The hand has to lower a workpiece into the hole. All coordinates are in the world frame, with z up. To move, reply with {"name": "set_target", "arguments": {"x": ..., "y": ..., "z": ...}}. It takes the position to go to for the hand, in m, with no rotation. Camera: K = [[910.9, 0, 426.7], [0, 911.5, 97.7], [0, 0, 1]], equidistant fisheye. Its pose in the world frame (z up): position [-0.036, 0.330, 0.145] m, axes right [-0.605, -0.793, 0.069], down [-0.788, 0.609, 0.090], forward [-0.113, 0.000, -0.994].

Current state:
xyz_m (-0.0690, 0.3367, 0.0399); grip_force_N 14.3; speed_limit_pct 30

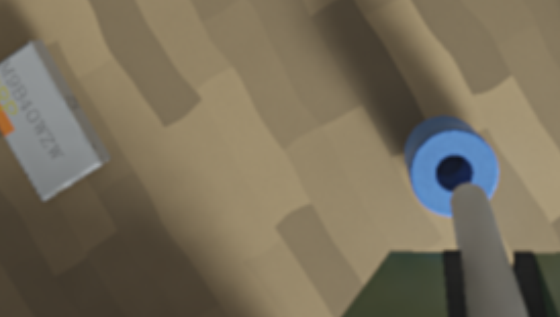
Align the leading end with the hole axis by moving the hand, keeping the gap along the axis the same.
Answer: {"name": "set_target", "arguments": {"x": -0.0686, "y": 0.3364, "z": 0.0399}}
